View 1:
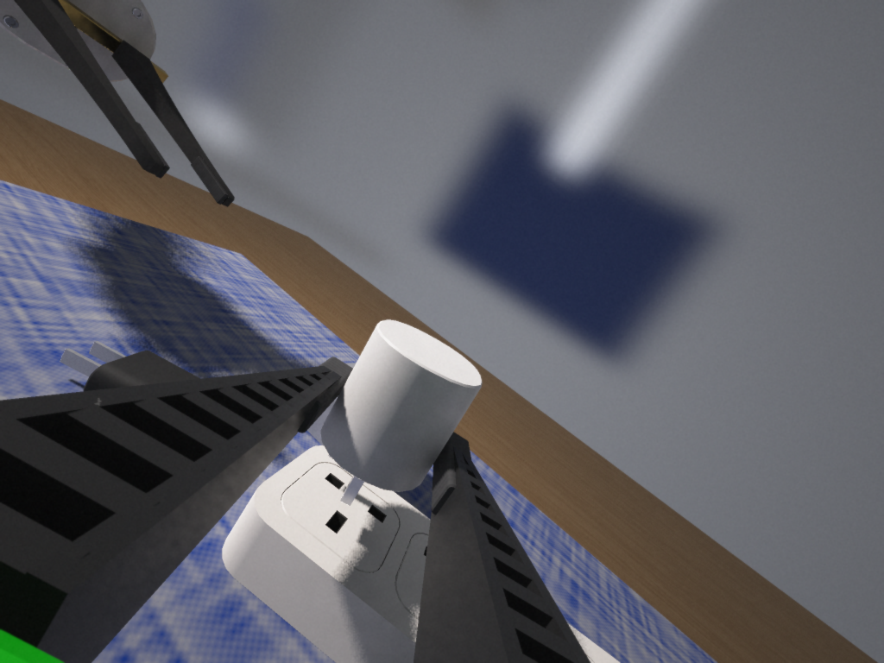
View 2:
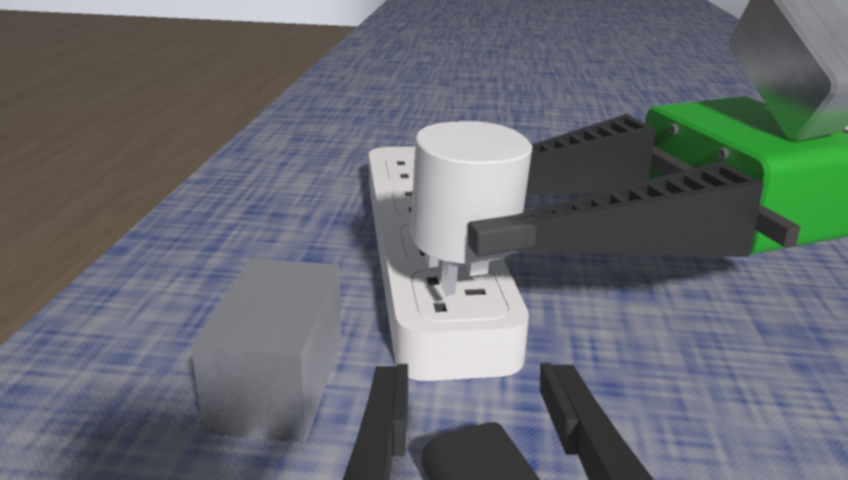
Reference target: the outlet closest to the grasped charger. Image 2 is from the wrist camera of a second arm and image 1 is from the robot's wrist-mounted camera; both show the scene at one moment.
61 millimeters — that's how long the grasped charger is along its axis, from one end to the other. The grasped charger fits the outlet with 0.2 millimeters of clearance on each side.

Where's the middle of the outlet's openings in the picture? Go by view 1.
(345, 510)
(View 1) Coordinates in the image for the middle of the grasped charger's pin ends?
(353, 484)
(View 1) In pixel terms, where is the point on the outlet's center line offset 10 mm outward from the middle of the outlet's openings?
(359, 490)
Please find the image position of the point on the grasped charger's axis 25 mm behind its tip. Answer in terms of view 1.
(383, 432)
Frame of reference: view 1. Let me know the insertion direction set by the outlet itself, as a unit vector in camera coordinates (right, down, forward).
[-0.55, 0.82, 0.15]
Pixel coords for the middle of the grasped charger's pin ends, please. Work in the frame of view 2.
(460, 274)
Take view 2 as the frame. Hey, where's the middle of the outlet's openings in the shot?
(458, 292)
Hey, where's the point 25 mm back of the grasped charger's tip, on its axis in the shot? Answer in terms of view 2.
(465, 222)
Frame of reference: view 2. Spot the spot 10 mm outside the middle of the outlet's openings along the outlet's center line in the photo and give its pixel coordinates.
(459, 272)
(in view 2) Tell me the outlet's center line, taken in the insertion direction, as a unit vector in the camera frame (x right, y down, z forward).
[-0.03, 0.90, 0.43]
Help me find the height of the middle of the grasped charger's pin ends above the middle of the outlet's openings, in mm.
11
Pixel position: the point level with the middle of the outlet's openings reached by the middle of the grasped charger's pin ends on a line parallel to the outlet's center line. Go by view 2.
(459, 296)
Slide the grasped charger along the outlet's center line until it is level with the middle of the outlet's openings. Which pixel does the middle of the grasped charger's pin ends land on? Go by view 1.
(339, 505)
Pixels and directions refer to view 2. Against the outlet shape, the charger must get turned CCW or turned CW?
CW
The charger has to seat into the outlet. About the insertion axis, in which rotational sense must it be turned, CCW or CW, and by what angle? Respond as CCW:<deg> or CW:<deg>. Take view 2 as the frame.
CW:10
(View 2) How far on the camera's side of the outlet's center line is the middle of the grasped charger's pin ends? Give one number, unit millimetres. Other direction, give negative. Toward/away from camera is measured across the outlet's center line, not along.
3
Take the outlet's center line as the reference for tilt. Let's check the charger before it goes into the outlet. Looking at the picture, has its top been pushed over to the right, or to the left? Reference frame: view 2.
Right
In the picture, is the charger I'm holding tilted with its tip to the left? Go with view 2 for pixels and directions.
Yes
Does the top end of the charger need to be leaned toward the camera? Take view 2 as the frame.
No
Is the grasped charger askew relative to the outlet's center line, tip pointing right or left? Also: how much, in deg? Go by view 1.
3° right
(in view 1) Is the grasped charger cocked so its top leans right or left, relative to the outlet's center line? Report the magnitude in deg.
3° left
